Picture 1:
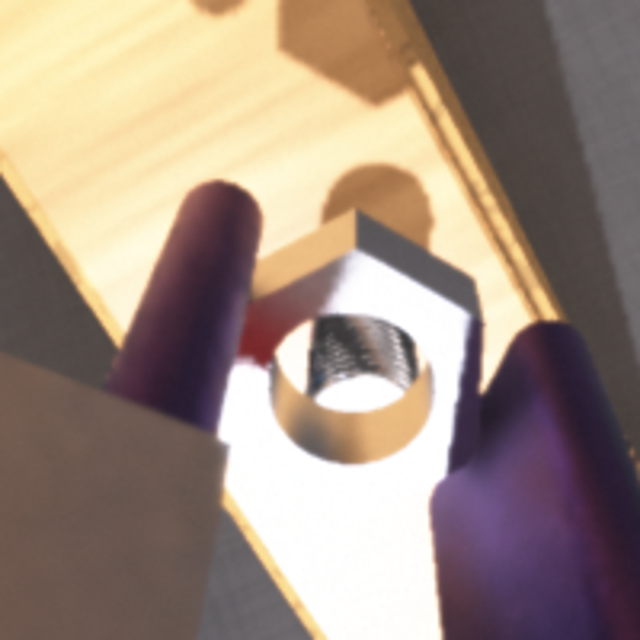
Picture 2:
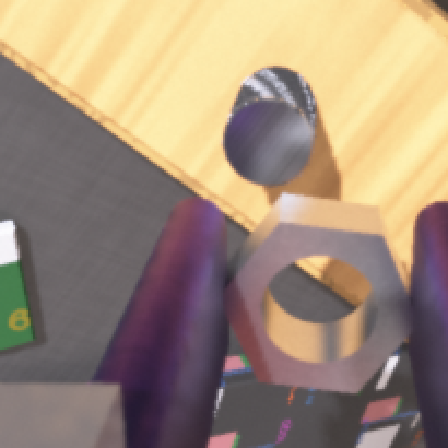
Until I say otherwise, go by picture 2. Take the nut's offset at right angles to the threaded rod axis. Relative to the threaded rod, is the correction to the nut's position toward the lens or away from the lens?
Toward the lens
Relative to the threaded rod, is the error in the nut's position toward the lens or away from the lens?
Away from the lens
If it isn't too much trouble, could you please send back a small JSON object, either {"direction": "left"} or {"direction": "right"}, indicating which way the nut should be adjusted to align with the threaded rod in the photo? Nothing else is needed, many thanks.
{"direction": "left"}
